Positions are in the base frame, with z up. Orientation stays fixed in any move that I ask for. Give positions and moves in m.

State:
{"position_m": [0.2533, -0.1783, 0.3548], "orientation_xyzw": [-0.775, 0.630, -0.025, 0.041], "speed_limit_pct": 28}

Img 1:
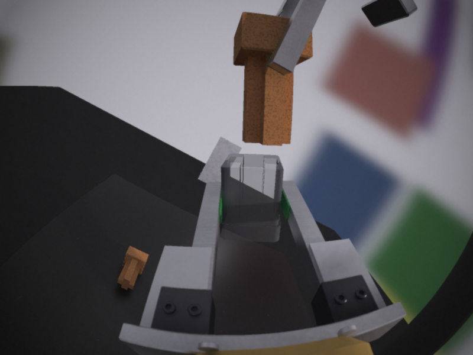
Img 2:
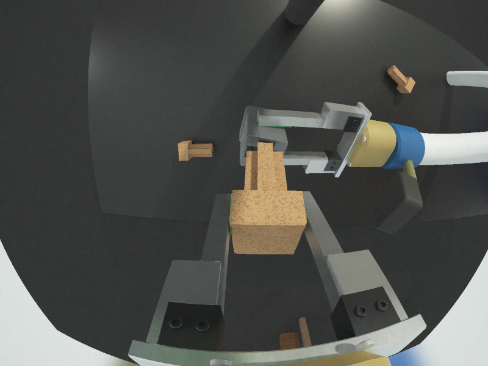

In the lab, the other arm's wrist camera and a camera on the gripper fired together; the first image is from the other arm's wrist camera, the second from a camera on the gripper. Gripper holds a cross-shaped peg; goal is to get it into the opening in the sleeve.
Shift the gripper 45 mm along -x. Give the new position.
[0.2083, -0.1783, 0.3548]
